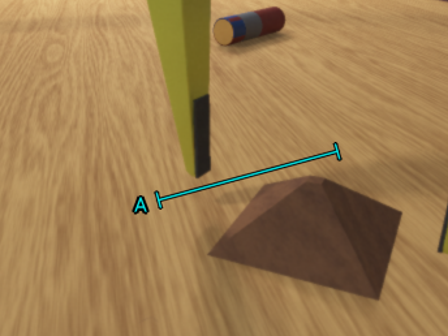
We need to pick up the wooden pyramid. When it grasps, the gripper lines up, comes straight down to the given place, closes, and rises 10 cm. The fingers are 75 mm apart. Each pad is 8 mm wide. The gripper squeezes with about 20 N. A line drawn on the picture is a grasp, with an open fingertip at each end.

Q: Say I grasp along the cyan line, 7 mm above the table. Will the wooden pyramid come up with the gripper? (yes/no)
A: no
